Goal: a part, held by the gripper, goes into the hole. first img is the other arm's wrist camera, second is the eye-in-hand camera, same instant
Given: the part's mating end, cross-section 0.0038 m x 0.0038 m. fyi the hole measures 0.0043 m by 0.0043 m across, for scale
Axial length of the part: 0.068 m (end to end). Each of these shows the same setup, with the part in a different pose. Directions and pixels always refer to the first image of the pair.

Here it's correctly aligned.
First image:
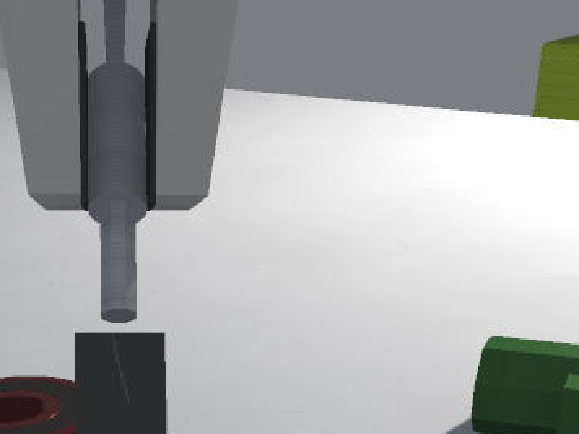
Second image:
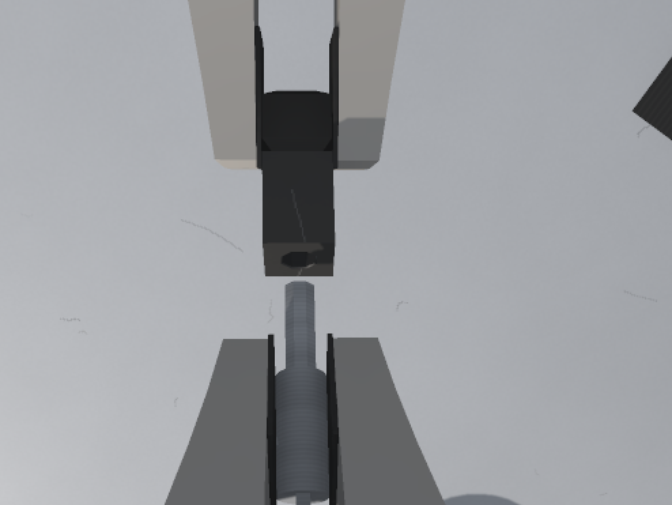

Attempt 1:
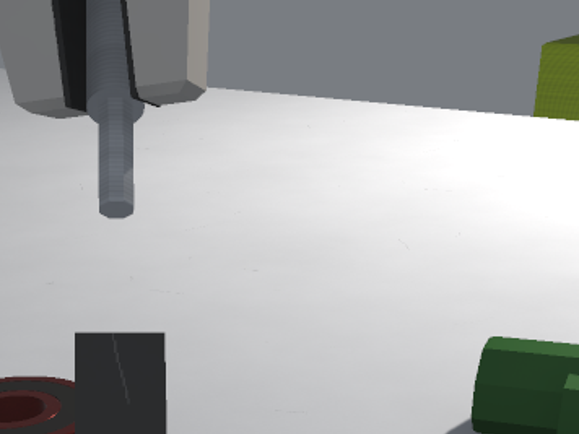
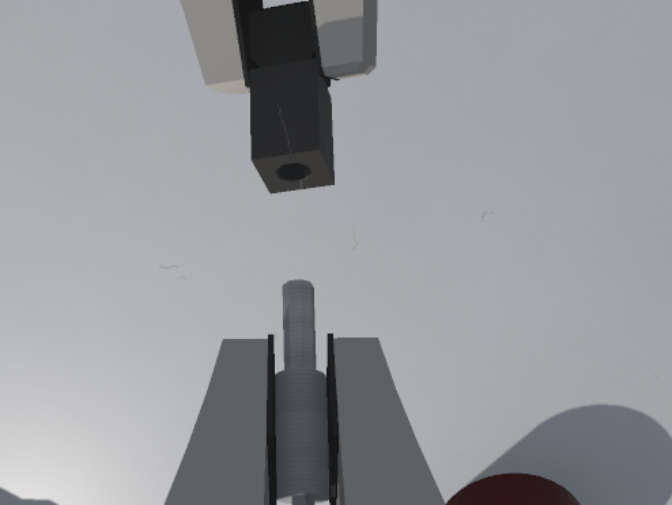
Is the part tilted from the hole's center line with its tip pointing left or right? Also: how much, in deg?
Left, 0.2°
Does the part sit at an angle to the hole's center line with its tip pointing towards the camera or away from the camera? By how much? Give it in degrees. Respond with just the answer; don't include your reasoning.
0.0°
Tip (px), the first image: (116, 210)

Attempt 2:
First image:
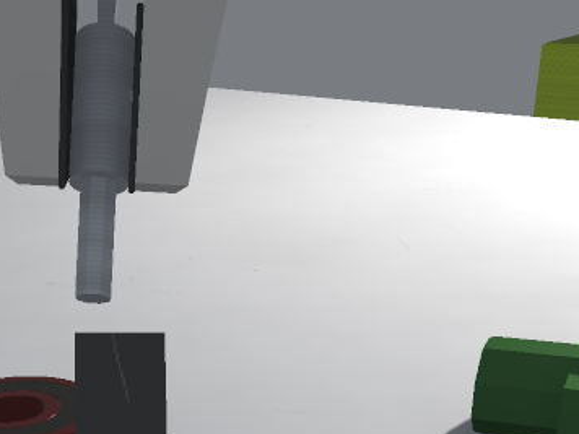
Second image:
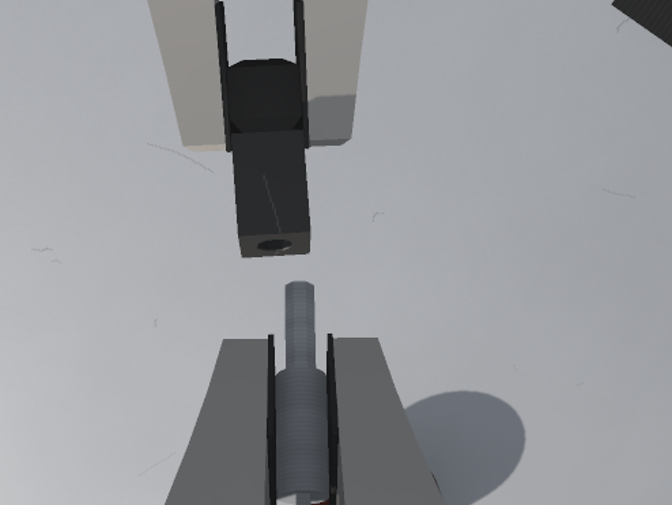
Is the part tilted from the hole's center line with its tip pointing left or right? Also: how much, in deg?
Left, 3.3°
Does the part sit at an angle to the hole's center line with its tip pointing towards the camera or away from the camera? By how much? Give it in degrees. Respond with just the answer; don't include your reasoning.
Away, 10.7°
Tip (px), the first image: (93, 298)

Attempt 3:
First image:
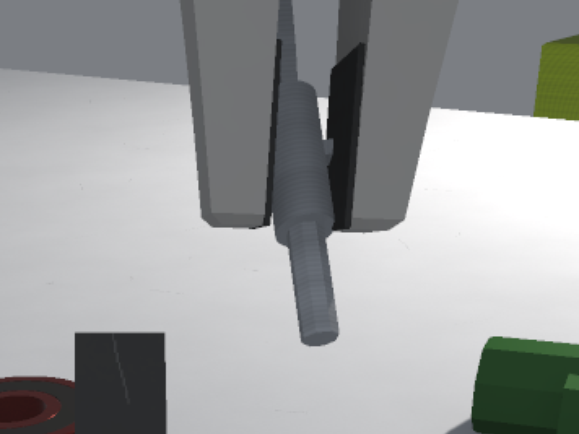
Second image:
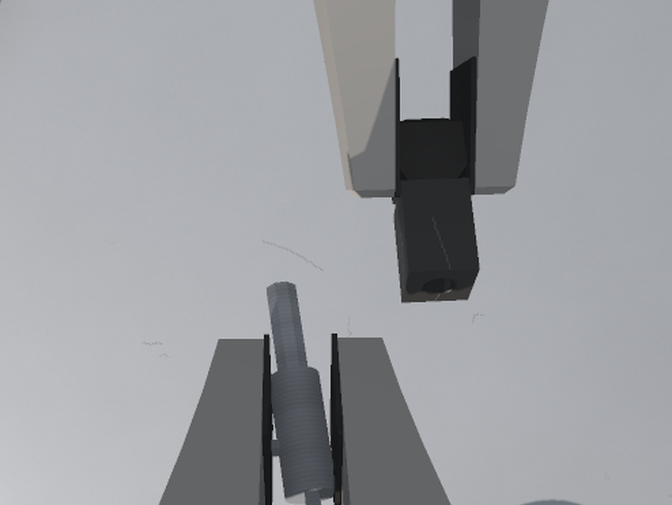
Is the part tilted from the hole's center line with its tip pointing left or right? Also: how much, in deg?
Right, 4.8°
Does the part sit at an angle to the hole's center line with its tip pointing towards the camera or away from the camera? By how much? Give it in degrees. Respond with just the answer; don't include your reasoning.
Away, 0.7°
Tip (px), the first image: (320, 339)

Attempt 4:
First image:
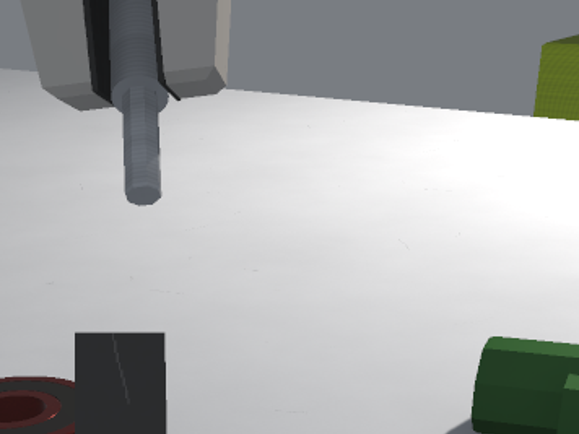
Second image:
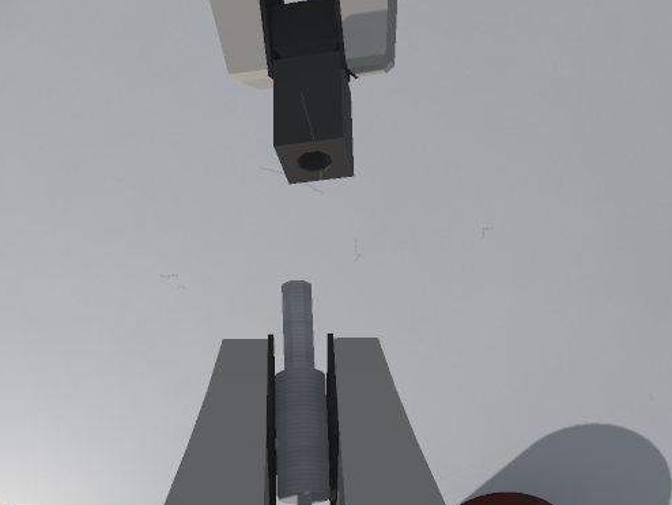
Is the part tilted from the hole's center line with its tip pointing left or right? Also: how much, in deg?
Right, 0.8°
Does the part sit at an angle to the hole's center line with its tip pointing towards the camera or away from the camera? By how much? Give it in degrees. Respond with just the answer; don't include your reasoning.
Towards, 2.0°
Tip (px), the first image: (143, 196)

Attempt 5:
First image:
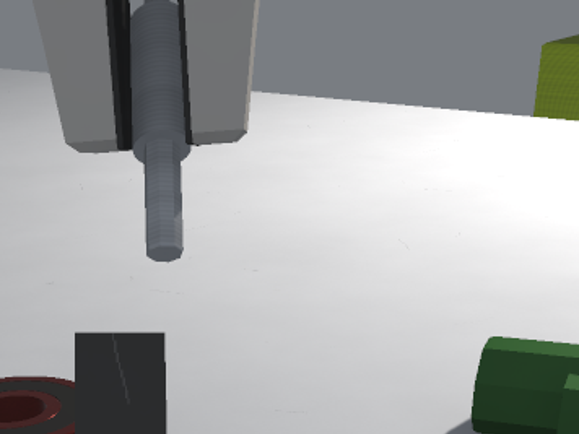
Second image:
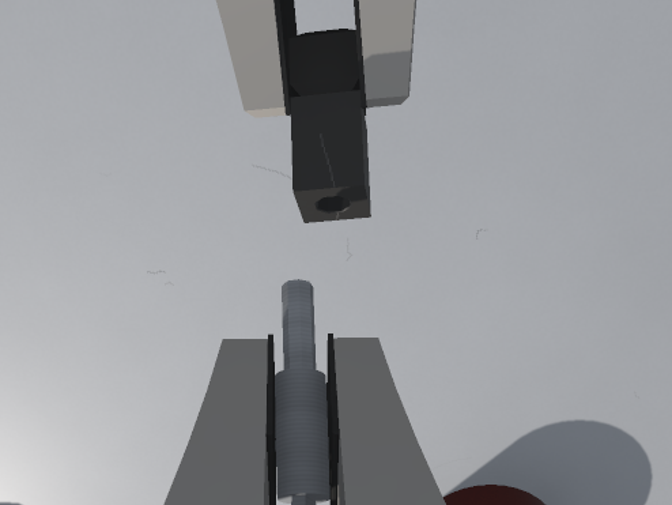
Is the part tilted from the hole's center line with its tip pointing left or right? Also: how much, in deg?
Right, 0.3°
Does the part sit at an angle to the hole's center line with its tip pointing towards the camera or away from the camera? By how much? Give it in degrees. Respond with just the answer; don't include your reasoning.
Away, 1.3°
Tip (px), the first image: (164, 254)
